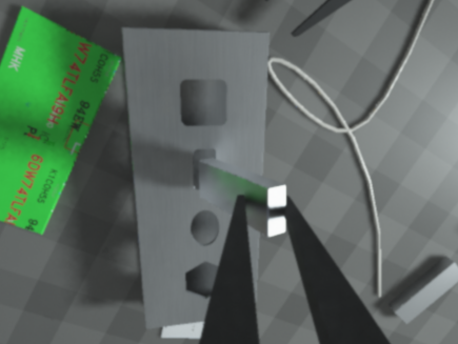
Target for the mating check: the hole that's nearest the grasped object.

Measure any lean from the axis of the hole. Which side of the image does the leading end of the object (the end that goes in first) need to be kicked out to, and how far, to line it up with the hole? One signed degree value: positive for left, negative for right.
-22°

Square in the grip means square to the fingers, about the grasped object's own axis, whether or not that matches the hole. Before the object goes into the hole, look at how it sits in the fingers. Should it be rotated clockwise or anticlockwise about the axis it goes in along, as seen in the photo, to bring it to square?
It should be rotated clockwise.

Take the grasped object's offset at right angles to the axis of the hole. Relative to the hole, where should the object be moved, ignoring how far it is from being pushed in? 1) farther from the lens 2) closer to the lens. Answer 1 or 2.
2

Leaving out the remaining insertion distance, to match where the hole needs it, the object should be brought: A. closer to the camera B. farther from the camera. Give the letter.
A
